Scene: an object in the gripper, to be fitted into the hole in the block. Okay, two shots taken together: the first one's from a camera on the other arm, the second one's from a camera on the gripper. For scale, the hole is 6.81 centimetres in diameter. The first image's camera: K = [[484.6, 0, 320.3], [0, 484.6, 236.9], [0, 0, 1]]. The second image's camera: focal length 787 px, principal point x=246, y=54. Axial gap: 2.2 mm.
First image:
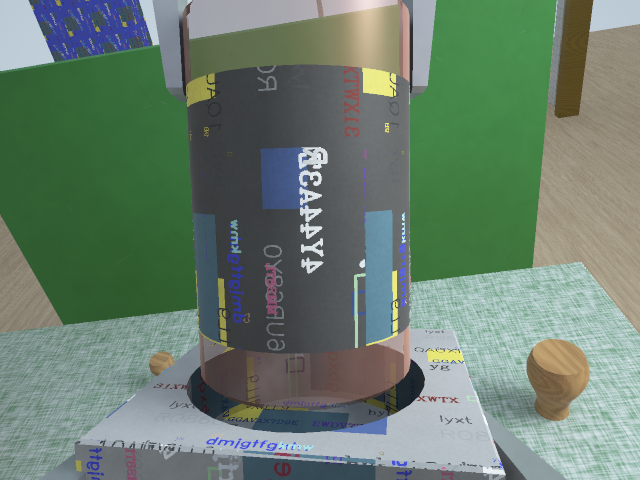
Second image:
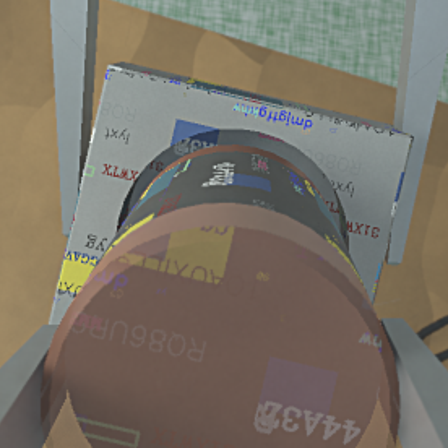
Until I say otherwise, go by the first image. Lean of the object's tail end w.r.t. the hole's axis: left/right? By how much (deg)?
0°
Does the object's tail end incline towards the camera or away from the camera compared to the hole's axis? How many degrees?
0°
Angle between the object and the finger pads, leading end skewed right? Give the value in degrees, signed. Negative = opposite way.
0
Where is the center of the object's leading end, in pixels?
x=306, y=366
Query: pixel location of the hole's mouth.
x=306, y=373
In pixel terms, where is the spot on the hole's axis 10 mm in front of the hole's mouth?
x=305, y=340
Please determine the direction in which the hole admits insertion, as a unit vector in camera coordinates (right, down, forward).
[0.02, 0.99, 0.11]
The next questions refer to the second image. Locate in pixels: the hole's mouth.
x=232, y=245
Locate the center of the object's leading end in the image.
x=232, y=247
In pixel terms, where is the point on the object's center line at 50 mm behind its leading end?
x=227, y=307
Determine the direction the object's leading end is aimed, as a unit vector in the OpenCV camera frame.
[0.00, -0.03, 1.00]
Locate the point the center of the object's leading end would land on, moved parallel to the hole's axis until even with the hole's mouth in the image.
x=232, y=245
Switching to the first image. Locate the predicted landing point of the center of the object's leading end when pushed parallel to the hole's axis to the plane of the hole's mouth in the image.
x=306, y=373
